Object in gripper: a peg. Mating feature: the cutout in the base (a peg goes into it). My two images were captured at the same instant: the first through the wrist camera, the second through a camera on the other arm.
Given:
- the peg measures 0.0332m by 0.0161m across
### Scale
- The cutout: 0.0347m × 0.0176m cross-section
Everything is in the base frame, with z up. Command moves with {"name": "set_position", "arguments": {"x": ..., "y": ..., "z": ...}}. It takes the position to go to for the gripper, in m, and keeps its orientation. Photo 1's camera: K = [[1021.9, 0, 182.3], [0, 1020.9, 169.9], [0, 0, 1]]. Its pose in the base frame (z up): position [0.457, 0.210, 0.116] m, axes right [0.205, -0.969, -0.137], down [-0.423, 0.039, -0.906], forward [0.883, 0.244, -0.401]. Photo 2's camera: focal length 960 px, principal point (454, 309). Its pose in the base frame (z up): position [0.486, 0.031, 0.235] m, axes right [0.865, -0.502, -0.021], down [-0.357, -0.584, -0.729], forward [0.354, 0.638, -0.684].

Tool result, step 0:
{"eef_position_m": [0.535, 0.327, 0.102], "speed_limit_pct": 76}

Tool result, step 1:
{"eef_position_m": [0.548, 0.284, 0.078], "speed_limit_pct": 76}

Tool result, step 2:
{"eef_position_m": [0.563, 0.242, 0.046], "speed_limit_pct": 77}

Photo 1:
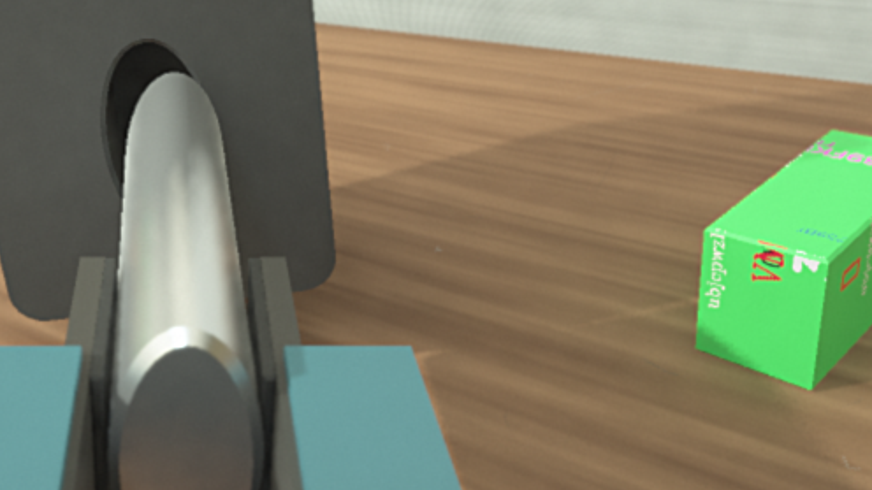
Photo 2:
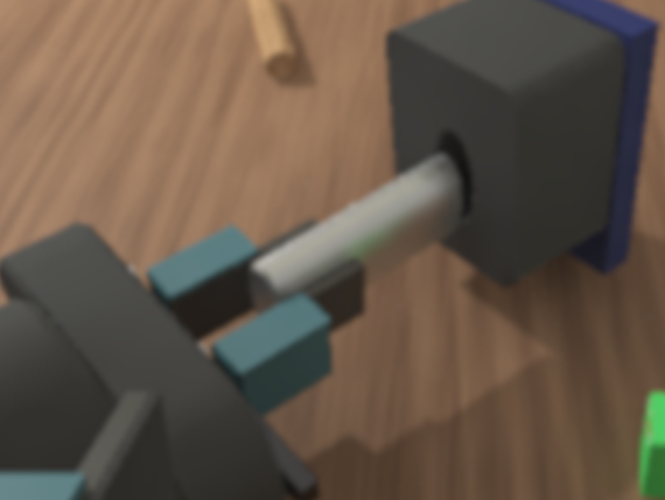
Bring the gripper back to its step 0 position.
{"name": "set_position", "arguments": {"x": 0.535, "y": 0.327, "z": 0.102}}
